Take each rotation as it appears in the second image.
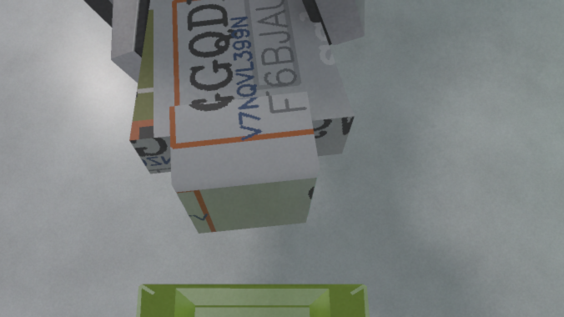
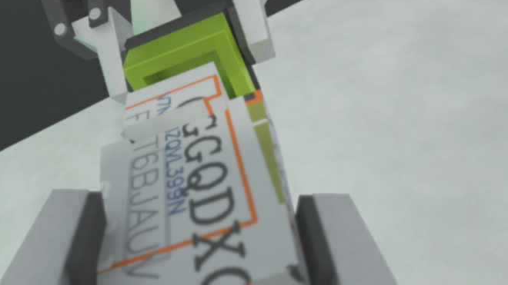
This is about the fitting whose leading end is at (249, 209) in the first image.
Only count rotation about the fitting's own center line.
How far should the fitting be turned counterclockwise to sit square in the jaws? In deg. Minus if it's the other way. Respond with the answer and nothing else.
-21.6
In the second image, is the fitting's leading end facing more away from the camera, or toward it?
away
